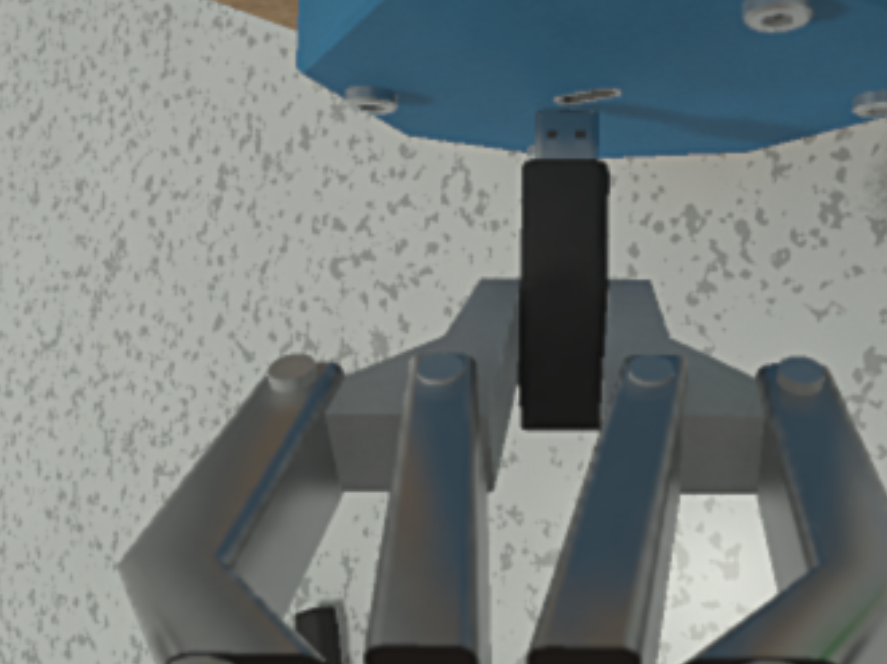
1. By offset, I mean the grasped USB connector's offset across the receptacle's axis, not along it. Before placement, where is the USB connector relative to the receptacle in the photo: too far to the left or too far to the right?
It's too far to the left.

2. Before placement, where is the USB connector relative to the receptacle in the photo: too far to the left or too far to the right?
It's too far to the left.

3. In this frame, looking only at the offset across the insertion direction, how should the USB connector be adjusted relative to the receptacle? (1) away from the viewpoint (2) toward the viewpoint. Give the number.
2

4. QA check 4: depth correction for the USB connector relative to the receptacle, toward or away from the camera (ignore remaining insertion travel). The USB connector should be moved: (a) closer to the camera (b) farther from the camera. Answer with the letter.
a

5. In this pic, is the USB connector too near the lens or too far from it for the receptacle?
Too far
